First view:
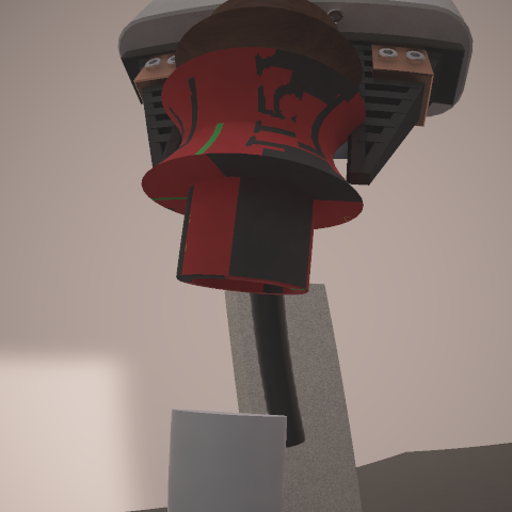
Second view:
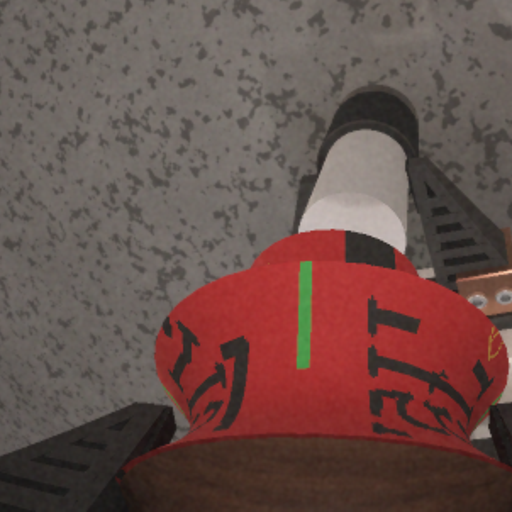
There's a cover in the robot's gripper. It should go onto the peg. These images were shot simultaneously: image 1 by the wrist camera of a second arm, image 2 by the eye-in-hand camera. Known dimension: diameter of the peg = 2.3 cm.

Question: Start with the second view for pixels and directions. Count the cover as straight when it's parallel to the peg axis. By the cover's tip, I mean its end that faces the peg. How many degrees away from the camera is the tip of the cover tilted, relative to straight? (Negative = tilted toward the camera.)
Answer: -10°
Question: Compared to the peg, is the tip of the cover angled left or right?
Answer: Left.
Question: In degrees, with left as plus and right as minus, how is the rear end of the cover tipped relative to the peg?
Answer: -7°
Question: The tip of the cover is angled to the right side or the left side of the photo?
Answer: It is angled to the left side.
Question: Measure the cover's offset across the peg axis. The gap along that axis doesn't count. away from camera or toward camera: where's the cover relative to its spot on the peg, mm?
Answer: toward camera, 4.3 mm
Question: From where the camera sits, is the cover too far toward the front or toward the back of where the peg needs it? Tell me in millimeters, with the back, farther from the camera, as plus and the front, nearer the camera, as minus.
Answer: -4.3 mm
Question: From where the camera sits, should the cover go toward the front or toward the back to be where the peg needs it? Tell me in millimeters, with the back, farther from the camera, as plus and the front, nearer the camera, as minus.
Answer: +4.3 mm
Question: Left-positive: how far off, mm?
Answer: 1.0 mm
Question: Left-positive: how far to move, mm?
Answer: -1.0 mm
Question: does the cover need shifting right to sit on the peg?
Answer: yes
